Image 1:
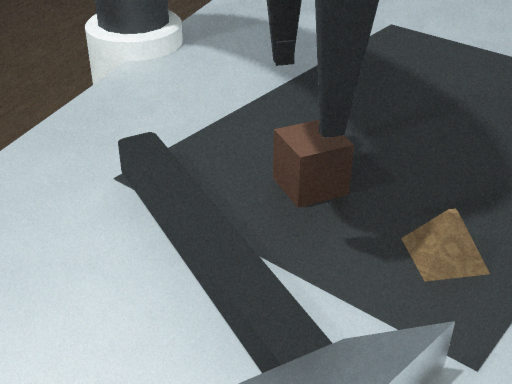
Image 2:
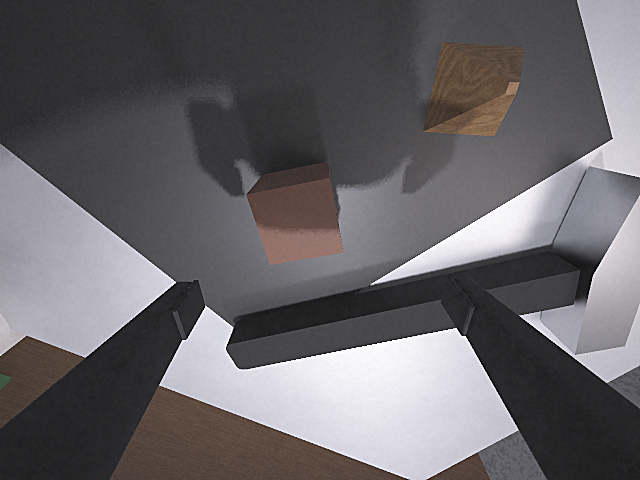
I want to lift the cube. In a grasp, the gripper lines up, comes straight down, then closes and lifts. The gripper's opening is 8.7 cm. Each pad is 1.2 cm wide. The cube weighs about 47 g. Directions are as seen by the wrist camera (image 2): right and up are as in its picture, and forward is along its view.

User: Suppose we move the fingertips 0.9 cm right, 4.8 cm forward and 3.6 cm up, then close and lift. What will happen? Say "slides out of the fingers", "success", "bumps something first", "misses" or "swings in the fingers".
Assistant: success

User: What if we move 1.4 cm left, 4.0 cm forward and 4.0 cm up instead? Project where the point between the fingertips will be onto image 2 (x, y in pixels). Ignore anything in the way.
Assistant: (295, 198)

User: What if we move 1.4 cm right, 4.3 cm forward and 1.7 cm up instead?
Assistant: (348, 243)
